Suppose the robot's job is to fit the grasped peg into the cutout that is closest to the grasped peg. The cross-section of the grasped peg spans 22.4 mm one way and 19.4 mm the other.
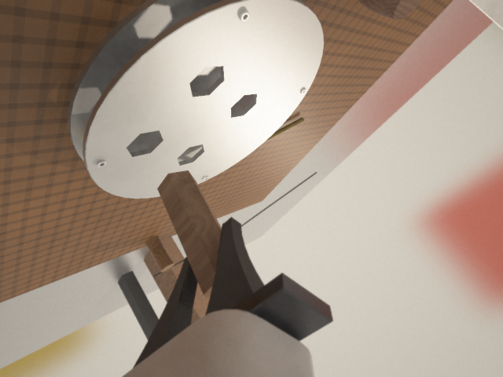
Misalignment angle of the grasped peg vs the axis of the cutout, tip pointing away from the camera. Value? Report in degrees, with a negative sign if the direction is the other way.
20
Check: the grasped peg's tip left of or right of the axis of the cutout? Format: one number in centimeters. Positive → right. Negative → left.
0.28
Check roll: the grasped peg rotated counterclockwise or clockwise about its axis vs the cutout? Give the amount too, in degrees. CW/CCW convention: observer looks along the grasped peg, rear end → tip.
counterclockwise, 8 deg
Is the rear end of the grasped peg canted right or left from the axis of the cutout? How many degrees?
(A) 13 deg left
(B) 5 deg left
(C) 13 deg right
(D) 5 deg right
B
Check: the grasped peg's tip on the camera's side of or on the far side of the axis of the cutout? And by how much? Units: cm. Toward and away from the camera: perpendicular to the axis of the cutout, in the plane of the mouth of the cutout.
camera's side, 0.55 cm
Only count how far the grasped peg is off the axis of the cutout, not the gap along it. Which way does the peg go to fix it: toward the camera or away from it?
Away from the camera, 5.5 mm.
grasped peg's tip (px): [177, 184]
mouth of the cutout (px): [145, 143]
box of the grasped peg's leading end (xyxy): [158, 170, 195, 198]
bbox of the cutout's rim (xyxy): [127, 130, 162, 156]
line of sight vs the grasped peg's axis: 47 deg
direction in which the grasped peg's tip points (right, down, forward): [-0.46, -0.67, 0.58]
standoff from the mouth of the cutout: 3.55 cm
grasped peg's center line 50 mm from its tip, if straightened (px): [225, 260]
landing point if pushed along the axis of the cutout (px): [147, 137]
